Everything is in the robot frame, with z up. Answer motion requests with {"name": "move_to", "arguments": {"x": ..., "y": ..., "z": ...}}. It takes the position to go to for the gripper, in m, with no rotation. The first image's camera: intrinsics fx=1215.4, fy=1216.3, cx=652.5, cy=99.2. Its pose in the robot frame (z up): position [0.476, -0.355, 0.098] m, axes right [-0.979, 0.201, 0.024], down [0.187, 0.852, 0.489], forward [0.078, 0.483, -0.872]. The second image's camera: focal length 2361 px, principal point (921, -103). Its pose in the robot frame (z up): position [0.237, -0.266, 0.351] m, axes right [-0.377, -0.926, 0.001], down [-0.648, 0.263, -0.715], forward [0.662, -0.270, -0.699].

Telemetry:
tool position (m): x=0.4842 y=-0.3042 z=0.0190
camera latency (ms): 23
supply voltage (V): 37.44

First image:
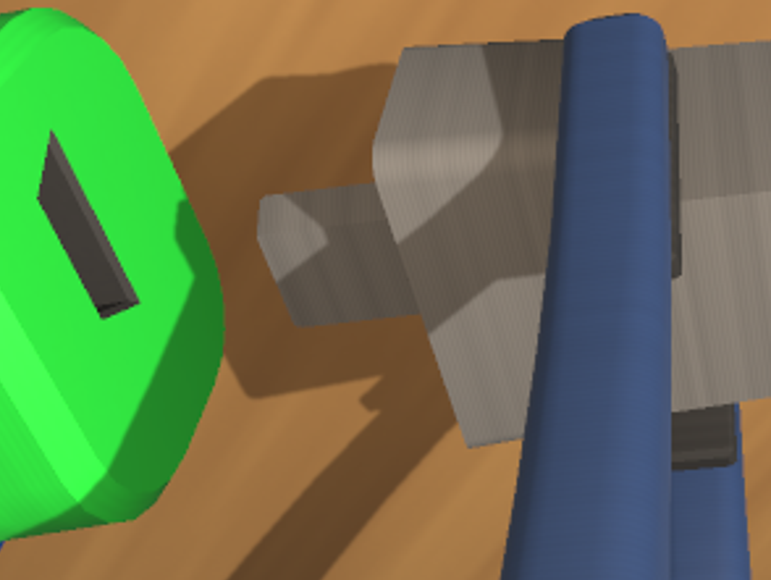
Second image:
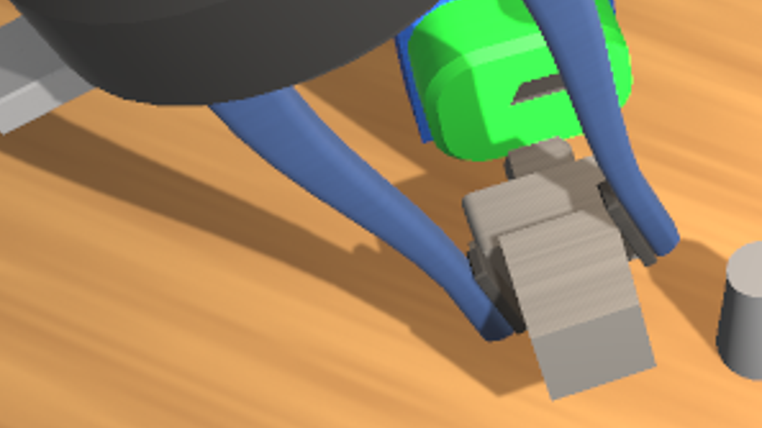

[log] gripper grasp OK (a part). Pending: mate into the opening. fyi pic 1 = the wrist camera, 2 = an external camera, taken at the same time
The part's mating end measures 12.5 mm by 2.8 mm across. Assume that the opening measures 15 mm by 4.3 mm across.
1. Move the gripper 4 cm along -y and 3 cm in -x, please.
{"name": "move_to", "arguments": {"x": 0.4542, "y": -0.3442, "z": 0.0190}}
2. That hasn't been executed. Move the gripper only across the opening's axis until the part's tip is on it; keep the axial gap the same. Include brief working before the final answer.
Now at x=0.4842 y=-0.3042 z=0.0190
Move by x=-0.0001 y=-0.0066 z=0.0013
x: 0.4842 - 0.0001 = 0.4841
y: -0.3042 - 0.0066 = -0.3108
z: 0.0190 + 0.0013 = 0.0203
Final answer: {"name": "move_to", "arguments": {"x": 0.4841, "y": -0.3108, "z": 0.0203}}
